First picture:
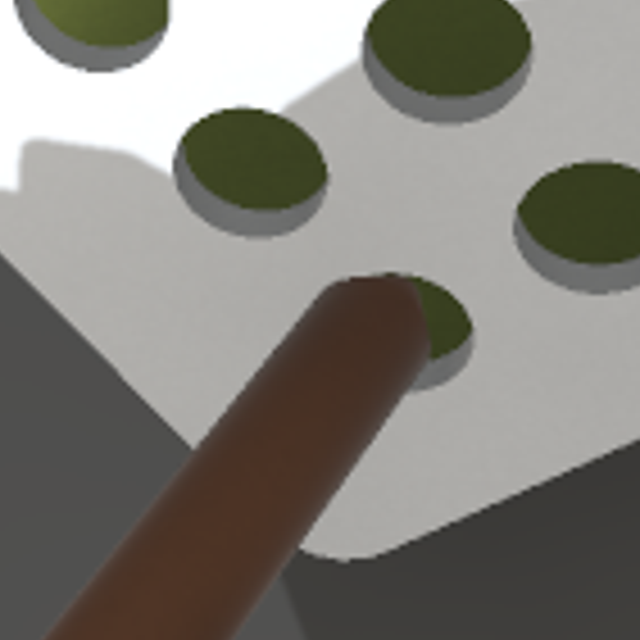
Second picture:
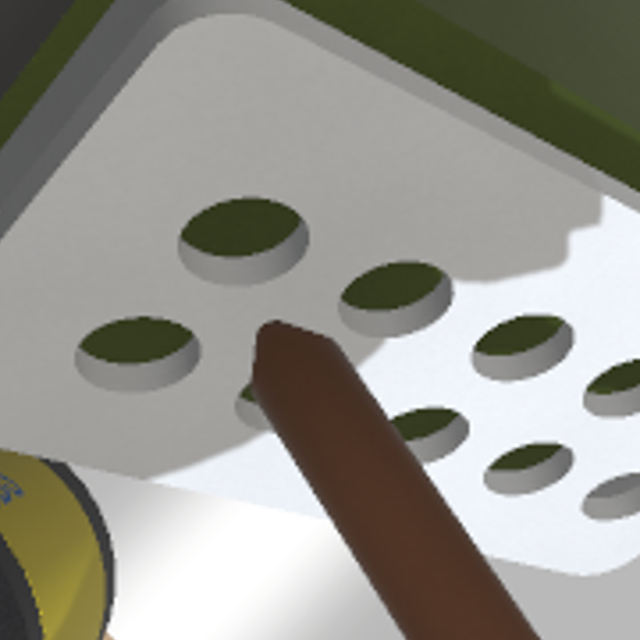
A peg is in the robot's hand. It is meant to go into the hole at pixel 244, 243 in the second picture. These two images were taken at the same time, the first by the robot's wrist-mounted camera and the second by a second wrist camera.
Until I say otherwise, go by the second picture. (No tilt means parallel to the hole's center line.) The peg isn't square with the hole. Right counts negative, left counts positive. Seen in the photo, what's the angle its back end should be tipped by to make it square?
17°
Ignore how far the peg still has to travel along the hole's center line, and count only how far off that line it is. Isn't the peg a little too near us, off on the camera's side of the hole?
No
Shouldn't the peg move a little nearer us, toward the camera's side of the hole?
Yes
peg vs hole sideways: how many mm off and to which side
0.7 mm, right
